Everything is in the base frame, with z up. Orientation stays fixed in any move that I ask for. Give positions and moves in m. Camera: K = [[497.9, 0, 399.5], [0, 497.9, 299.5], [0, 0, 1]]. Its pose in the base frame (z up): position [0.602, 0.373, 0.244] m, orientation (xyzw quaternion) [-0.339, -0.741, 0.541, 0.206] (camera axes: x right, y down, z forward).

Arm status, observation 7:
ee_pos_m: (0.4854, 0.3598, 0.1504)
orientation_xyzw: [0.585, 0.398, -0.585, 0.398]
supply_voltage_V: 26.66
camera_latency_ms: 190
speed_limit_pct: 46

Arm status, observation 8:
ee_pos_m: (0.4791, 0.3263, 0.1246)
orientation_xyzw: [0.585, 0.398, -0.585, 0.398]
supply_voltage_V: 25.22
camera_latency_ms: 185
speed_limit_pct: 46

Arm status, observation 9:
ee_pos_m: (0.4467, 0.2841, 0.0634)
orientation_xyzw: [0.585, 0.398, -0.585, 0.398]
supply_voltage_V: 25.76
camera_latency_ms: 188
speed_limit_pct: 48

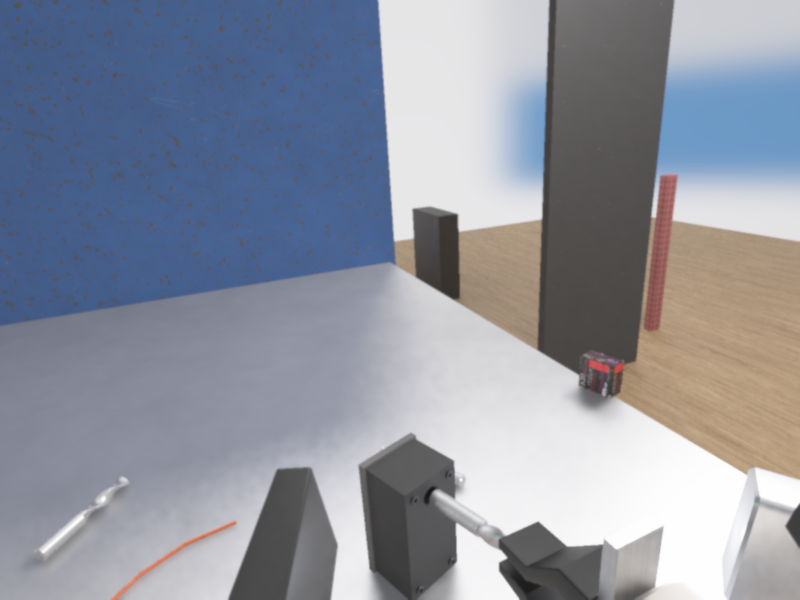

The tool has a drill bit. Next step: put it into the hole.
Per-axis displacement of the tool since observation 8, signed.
(-0.0324, -0.0422, -0.0612)

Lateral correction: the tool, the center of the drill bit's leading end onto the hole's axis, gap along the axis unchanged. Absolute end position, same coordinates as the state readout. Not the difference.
(0.4465, 0.2841, 0.0622)

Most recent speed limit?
48%

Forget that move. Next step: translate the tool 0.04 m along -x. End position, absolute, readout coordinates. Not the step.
(0.4067, 0.2841, 0.0634)
